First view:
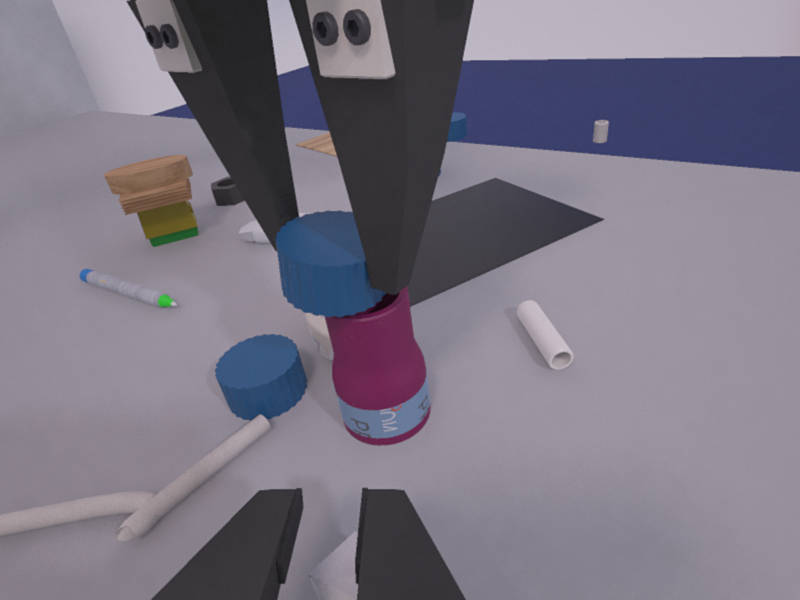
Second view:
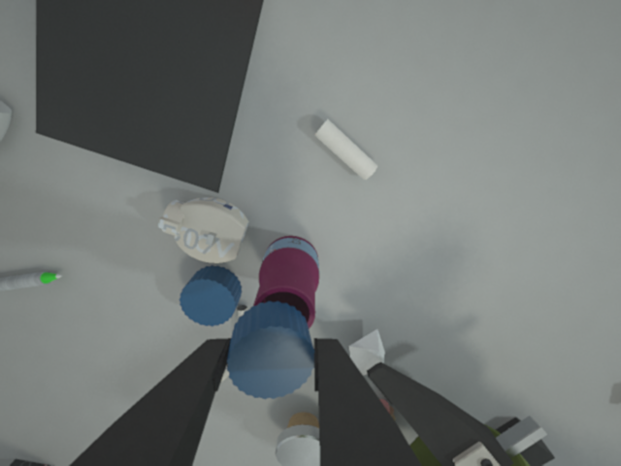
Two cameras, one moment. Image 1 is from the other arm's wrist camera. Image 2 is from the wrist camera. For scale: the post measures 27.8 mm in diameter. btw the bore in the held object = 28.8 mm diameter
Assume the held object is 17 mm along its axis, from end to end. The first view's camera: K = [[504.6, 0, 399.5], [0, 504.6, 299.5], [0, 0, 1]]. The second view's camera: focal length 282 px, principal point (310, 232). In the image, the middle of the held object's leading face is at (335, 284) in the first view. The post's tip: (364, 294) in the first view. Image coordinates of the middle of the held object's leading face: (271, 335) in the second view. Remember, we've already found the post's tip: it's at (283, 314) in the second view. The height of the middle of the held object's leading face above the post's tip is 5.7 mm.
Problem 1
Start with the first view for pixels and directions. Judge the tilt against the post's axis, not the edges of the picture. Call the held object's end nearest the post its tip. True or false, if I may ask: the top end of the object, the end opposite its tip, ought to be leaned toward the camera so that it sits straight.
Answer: False
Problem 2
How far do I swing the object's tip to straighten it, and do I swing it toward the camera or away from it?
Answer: 4.7°, toward the camera
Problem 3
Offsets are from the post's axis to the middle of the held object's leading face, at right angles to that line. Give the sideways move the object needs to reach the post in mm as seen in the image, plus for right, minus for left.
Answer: +8 mm
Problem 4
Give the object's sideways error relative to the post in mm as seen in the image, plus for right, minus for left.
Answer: -8 mm
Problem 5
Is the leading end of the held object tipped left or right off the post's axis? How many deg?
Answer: 8.5 deg left
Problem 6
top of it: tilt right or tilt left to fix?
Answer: left
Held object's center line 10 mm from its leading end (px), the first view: (333, 256)
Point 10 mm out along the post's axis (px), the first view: (359, 266)
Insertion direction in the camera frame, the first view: [0.12, 0.82, 0.56]
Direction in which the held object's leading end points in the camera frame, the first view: [-0.04, 0.80, 0.60]
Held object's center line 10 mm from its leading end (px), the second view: (271, 351)
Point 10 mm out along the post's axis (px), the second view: (281, 329)
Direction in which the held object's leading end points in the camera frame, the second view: [-0.15, -0.28, 0.95]
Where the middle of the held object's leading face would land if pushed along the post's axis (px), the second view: (272, 326)
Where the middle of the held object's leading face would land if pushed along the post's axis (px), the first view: (338, 299)
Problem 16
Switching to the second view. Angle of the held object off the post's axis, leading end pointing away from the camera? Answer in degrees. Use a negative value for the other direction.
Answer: 5.3
